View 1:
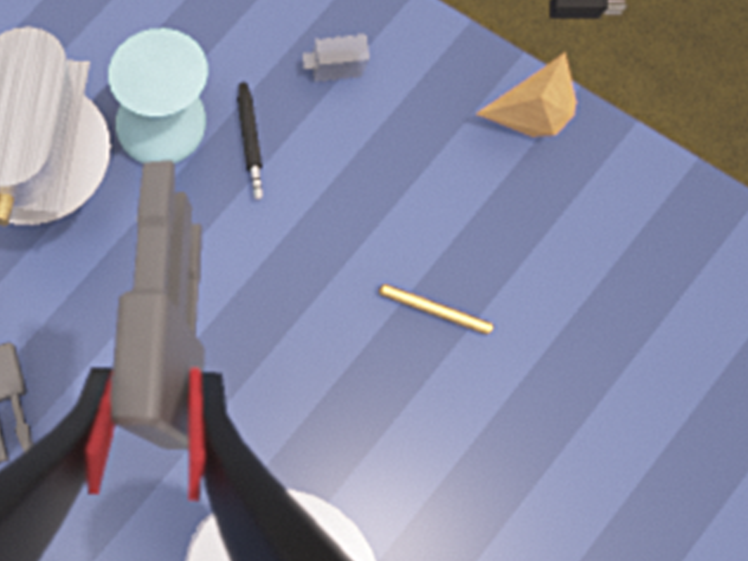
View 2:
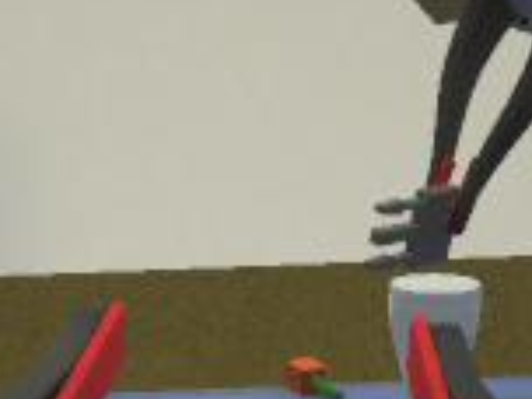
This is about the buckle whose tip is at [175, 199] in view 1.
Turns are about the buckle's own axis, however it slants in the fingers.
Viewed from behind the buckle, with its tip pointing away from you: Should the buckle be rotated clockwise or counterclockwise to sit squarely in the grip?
Clockwise
